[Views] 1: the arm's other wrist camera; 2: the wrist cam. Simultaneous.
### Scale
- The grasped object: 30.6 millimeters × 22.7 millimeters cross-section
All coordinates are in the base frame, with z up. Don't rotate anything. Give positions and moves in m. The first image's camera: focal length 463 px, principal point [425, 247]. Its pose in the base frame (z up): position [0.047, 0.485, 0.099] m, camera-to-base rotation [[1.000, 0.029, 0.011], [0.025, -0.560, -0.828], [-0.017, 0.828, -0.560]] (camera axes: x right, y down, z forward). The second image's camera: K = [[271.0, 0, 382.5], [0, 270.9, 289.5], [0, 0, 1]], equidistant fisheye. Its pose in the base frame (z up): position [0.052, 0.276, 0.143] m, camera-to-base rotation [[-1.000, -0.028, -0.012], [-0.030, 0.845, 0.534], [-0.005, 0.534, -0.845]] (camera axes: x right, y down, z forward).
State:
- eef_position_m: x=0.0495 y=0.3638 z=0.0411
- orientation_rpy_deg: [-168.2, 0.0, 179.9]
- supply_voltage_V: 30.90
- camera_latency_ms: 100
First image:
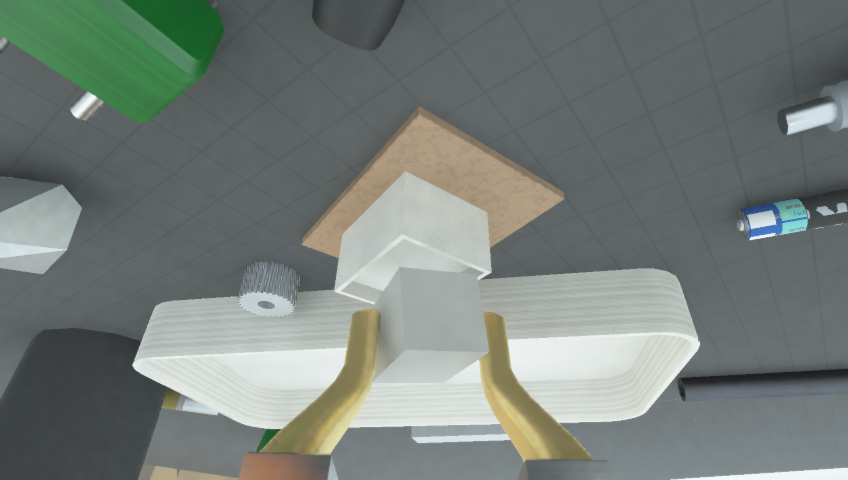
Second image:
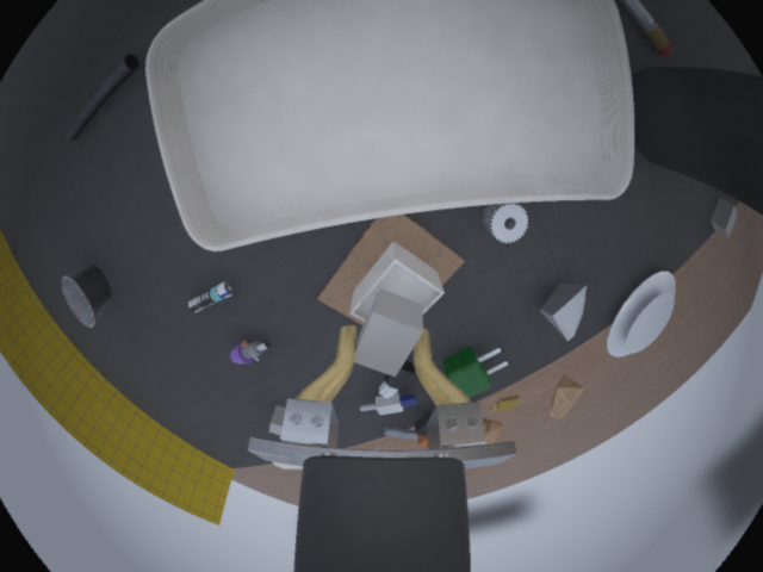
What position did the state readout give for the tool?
x=0.0495 y=0.3638 z=0.0411

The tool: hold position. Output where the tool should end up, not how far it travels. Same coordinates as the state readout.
x=0.0495 y=0.3638 z=0.0411
